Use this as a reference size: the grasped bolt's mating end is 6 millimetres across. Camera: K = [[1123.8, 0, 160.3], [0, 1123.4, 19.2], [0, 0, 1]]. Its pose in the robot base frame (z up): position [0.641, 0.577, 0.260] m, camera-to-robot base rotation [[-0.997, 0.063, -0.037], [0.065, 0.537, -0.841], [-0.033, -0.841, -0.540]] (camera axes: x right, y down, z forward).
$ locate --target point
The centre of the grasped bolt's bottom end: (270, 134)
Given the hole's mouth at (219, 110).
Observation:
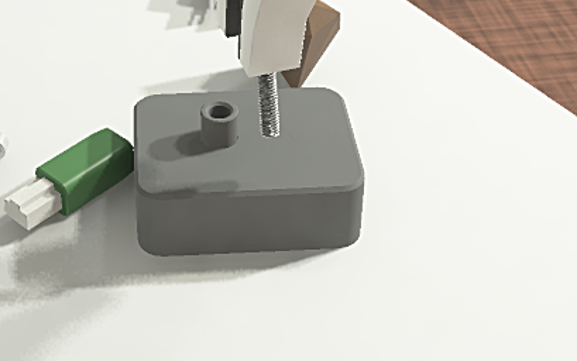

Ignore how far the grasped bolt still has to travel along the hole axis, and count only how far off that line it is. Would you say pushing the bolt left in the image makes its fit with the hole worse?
No

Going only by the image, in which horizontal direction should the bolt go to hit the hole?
Leftward

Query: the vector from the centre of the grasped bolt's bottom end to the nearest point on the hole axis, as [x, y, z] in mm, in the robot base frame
[13.6, -20.0, 0.0]

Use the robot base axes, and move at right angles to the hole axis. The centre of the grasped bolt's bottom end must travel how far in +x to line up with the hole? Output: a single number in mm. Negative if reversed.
13.6

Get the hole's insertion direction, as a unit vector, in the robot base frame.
[0.00, 0.00, -1.00]

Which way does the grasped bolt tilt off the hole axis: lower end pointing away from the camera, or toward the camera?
toward

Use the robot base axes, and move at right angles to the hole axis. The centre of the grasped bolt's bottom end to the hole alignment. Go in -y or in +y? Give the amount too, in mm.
-y, 20.0 mm

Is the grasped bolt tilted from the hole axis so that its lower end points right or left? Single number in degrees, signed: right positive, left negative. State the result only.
4

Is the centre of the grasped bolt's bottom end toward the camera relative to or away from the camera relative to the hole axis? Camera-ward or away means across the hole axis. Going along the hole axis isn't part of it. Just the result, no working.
toward

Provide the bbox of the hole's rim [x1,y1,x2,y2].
[208, 103, 230, 117]

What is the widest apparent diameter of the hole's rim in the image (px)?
22 px

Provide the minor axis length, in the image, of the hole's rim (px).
14 px

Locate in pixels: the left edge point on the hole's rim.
(208, 109)

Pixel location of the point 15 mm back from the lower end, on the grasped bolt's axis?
(267, 89)

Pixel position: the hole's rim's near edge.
(219, 117)

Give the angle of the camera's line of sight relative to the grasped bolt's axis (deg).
66 deg

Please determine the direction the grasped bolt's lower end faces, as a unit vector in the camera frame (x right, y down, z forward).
[0.09, 0.95, 0.31]

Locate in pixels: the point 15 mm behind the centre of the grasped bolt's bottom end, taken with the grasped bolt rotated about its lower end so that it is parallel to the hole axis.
(271, 94)

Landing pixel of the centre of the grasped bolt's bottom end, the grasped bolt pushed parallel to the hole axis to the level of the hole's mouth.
(269, 146)
